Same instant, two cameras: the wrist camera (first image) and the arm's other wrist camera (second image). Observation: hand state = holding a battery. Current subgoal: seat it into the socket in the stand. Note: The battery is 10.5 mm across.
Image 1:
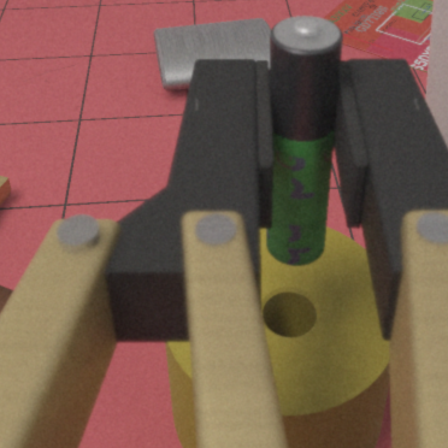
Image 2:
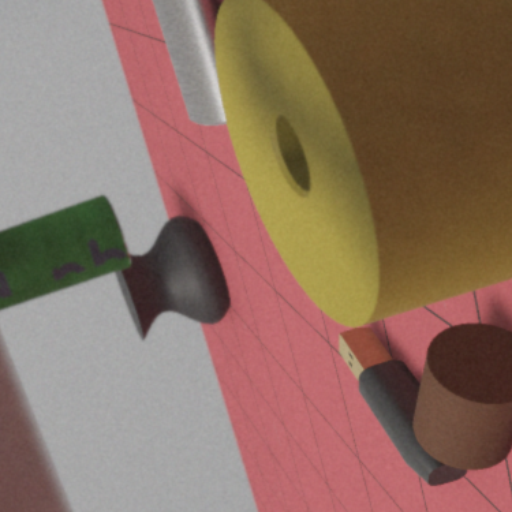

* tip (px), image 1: [295, 244]
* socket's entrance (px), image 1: [289, 311]
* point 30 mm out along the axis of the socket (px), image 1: [295, 205]
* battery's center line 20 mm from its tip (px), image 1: [299, 159]
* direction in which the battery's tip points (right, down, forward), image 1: [0.00, 0.83, 0.56]
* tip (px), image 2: [118, 229]
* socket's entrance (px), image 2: [288, 154]
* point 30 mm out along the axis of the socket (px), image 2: [77, 228]
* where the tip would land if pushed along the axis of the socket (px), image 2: [304, 165]
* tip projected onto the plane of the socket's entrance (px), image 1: [290, 332]

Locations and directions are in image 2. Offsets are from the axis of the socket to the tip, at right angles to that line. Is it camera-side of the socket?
Yes.

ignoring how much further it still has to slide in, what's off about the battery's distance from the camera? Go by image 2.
it's too close

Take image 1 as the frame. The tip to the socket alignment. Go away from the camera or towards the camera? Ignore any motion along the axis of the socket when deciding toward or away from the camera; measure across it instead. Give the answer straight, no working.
away
